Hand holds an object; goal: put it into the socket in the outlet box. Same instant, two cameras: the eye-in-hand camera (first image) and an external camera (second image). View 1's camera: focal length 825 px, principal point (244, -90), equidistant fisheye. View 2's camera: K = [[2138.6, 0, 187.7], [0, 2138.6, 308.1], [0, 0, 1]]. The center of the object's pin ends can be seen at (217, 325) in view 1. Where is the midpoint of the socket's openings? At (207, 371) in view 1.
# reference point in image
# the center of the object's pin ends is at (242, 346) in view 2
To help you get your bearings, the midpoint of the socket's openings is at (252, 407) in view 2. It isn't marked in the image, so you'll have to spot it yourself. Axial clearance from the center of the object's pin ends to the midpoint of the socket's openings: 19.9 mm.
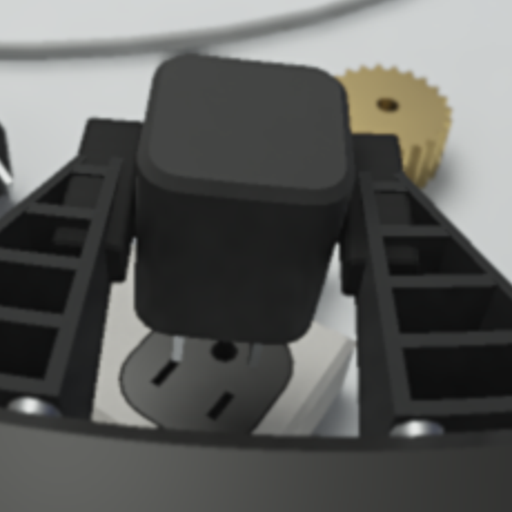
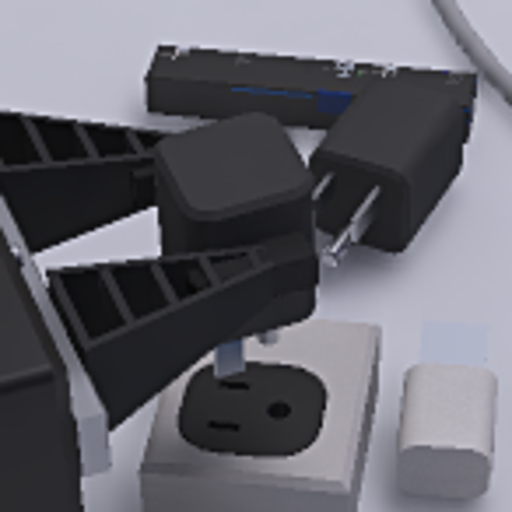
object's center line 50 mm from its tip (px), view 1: (249, 123)
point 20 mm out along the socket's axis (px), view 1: (211, 315)
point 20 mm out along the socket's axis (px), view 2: (249, 340)
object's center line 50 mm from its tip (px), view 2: (232, 165)
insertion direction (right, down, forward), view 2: [0.05, 0.74, 0.67]
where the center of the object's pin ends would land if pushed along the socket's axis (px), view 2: (245, 413)
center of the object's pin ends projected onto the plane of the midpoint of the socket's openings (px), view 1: (212, 380)
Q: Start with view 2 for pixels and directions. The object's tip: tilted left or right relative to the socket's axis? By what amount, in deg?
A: 0°
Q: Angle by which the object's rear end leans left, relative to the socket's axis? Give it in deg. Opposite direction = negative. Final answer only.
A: 0
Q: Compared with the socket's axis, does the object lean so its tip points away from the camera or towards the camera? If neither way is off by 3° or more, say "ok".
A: ok
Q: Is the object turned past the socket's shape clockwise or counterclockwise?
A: counterclockwise
